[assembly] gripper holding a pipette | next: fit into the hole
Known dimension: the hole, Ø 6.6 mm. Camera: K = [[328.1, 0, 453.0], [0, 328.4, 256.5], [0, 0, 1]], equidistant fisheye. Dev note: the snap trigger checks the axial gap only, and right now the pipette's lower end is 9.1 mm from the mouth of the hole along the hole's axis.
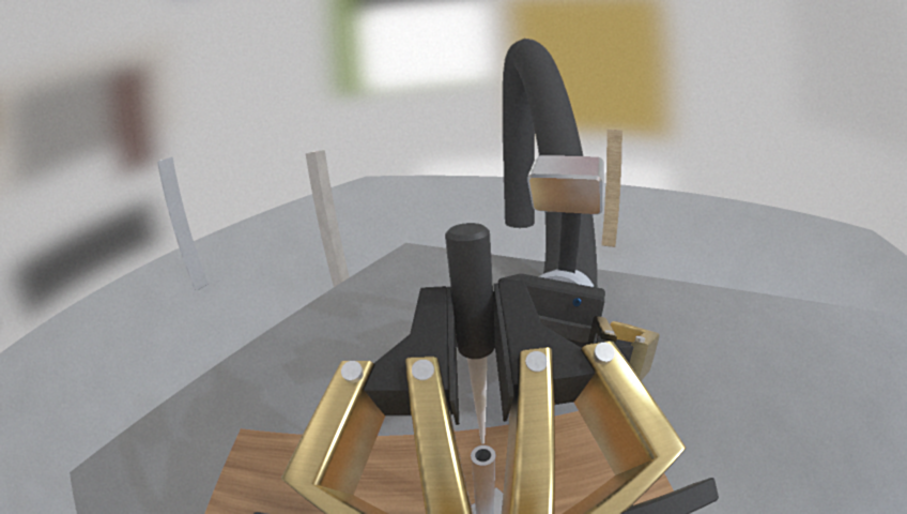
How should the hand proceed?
It's lined up and straight, so guide it straight in.
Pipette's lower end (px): [482, 442]
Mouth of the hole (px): [483, 455]
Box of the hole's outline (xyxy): [474, 448, 491, 462]
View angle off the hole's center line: 31 degrees
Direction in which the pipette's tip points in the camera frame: [0.09, 0.91, 0.40]
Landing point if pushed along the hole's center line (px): [483, 454]
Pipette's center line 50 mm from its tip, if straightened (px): [478, 343]
